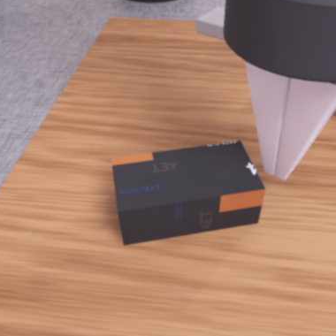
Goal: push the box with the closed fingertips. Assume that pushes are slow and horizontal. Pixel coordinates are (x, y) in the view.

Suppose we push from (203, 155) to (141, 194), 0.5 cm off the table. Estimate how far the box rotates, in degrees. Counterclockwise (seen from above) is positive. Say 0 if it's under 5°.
18
